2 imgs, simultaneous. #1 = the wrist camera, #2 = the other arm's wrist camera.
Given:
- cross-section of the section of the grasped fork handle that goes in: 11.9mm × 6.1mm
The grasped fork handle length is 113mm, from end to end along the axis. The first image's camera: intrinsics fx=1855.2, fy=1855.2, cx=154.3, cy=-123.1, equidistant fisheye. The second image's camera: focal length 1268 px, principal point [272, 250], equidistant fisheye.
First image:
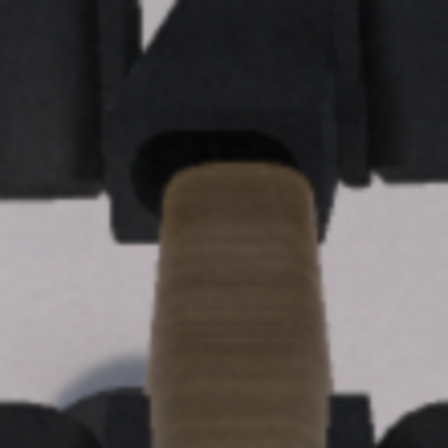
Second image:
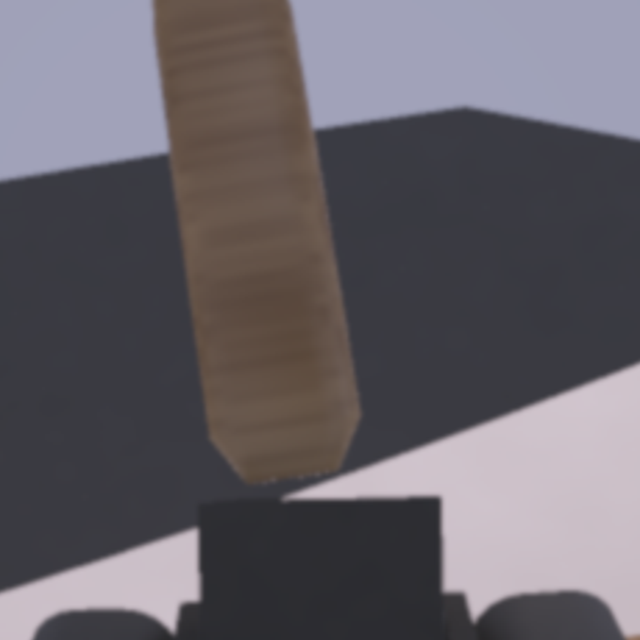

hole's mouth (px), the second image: [322, 498]
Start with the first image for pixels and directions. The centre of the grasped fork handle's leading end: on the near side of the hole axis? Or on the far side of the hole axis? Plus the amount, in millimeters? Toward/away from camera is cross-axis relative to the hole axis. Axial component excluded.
1 mm to the near side
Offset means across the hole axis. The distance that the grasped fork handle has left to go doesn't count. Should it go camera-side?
No.
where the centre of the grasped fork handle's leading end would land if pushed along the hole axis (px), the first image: [241, 176]
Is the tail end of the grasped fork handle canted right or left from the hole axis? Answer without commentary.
right
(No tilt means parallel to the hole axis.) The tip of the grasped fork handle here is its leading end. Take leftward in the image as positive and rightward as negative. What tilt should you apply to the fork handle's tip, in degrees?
-7.2°
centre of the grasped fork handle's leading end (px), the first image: [238, 184]
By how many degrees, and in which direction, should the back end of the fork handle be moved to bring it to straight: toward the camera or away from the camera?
3.0°, away from the camera
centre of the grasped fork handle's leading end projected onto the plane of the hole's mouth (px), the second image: [293, 499]
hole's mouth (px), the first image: [214, 177]
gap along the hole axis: 2 mm
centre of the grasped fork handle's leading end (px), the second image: [292, 477]
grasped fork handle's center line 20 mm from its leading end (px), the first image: [239, 282]
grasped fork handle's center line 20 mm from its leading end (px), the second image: [254, 229]
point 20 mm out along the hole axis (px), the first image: [174, 274]
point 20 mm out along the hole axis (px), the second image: [316, 246]
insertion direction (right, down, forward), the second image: [0.02, 0.98, -0.18]
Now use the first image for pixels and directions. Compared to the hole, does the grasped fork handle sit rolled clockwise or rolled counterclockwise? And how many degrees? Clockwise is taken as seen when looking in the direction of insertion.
2.2° clockwise
